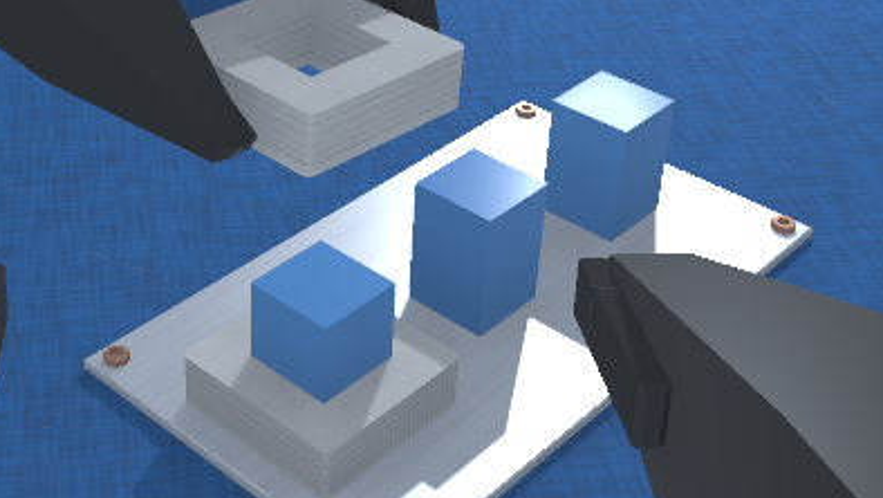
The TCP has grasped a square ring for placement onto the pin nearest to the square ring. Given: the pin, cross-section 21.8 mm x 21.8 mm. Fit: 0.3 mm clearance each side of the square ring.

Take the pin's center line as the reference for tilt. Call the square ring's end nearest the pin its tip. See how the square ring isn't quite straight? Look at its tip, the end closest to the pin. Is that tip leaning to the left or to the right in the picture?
Left

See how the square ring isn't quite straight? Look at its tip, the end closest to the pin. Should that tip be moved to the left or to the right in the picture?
Right

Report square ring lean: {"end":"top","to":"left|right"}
{"end":"top","to":"right"}

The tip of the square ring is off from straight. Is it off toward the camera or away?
toward

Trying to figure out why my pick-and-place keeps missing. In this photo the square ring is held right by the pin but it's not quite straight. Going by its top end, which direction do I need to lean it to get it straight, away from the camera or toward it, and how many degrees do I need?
Toward the camera, 2°

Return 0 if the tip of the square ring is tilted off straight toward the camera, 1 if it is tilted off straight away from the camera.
0

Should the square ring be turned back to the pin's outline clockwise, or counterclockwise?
counterclockwise

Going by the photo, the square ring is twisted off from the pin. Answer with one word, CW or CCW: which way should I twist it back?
CCW

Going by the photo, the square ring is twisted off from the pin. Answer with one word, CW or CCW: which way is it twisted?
CW

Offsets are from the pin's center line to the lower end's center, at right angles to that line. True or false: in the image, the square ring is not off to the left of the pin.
False

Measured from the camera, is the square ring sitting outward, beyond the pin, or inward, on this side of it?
Outward

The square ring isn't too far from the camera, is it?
Yes, it is.
